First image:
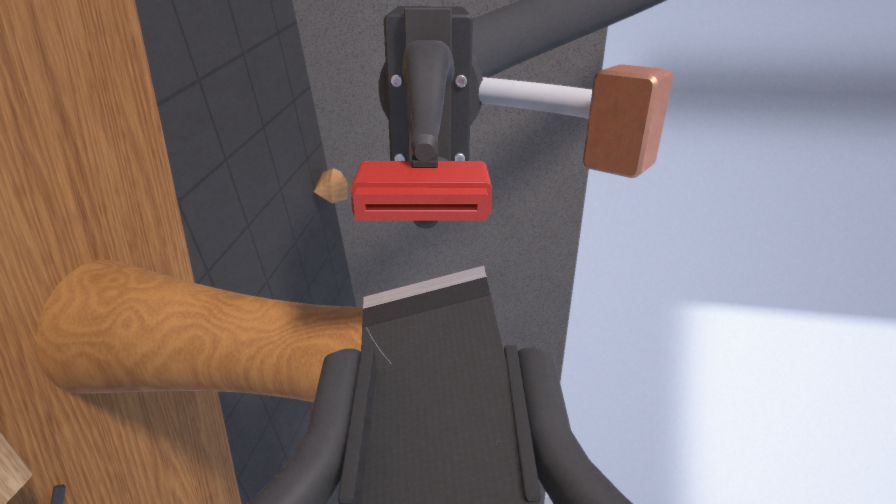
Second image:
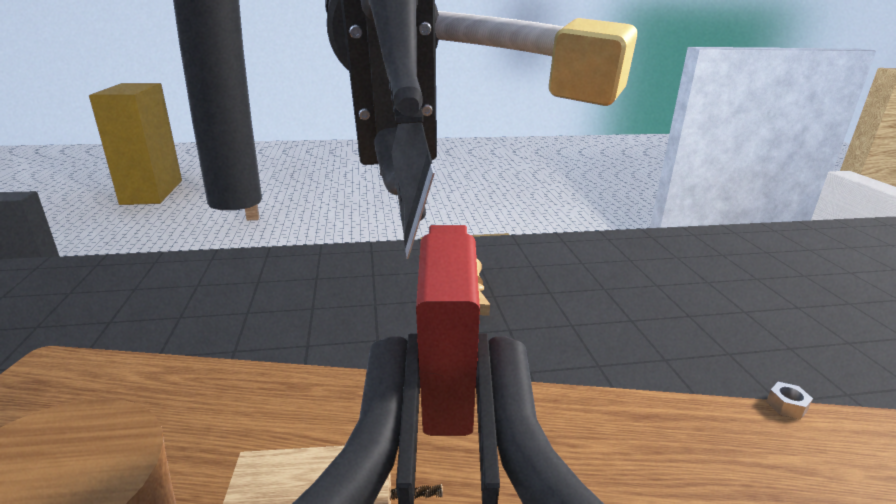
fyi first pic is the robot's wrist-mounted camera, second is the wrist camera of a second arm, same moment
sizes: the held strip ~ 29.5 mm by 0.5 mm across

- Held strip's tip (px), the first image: (423, 282)
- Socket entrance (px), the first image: (421, 207)
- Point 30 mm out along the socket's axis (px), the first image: (416, 260)
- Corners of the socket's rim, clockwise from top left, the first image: (364, 204), (476, 204), (476, 210), (365, 210)
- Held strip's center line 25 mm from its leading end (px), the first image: (430, 364)
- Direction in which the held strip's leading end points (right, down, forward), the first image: [-0.09, -0.60, 0.79]
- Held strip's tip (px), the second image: (419, 218)
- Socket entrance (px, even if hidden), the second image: (448, 291)
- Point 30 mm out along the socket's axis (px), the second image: (448, 216)
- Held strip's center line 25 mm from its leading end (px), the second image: (410, 167)
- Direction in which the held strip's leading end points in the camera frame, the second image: [0.16, 0.67, -0.72]
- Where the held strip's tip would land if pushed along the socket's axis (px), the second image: (414, 287)
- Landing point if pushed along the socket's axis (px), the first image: (425, 232)
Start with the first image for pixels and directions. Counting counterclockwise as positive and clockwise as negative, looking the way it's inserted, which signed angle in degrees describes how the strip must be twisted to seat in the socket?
-15.6°
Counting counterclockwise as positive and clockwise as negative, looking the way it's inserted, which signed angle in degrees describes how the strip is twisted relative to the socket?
15.6°
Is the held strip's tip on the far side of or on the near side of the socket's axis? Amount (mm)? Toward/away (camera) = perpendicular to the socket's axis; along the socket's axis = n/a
Far side, 7.4 mm
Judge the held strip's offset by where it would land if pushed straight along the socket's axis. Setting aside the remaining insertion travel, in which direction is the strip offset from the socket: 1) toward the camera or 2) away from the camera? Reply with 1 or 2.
2
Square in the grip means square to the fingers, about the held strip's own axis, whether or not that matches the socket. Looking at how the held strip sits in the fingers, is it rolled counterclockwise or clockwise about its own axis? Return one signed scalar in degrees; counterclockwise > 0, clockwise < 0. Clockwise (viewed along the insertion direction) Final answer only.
15.2
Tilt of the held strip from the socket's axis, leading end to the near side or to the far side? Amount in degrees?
Near side, 8.7°
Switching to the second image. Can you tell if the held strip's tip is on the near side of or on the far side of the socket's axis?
Near side
